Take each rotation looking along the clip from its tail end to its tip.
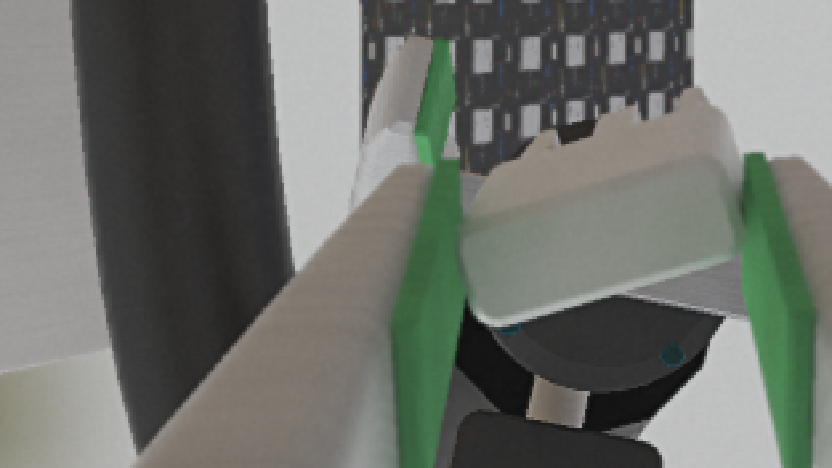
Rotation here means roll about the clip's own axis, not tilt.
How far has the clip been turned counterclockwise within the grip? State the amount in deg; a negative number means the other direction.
17
